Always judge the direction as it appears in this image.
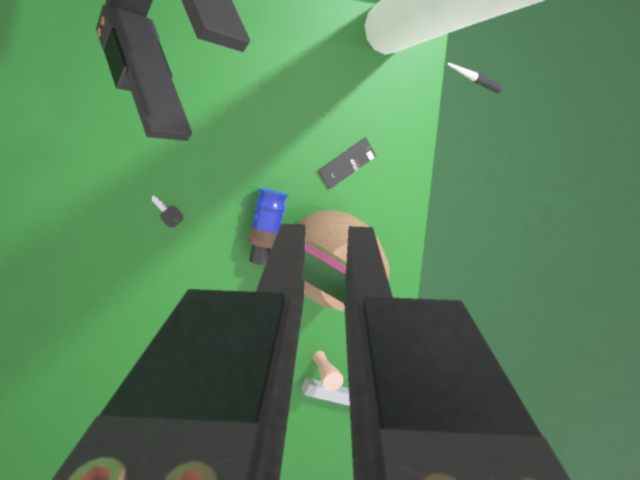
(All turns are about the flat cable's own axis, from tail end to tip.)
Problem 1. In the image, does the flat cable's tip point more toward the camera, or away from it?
Away
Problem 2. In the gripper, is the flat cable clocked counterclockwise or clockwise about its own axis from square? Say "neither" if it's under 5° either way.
Clockwise
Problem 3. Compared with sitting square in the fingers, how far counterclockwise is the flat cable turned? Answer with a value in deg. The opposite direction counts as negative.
-31.1
